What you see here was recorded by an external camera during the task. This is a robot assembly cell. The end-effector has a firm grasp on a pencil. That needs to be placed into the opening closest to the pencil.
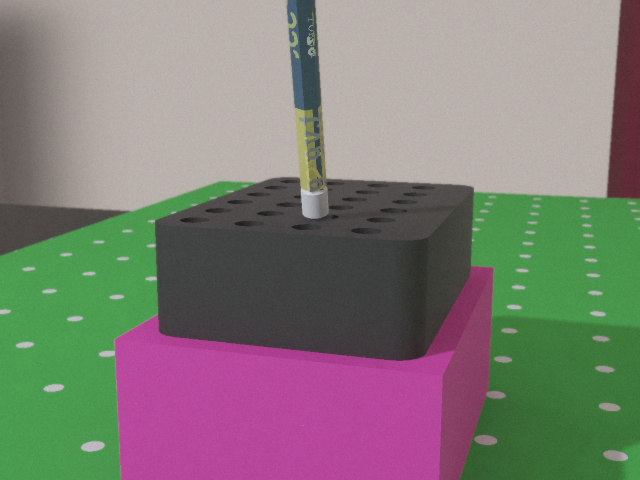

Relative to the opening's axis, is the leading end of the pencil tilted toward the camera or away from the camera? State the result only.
Away

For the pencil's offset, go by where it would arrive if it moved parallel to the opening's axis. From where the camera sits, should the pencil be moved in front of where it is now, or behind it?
behind

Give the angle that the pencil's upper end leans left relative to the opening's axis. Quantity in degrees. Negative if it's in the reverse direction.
4

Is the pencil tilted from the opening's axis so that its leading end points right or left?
Right
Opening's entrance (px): (324, 216)
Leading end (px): (315, 215)
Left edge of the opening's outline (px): (310, 216)
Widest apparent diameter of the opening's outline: 29 px
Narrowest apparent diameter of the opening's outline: 5 px
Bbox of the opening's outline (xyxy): [310, 214, 338, 219]
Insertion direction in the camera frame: [0.00, 0.98, 0.20]
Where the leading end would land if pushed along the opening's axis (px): (315, 218)
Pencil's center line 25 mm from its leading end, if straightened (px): (316, 129)
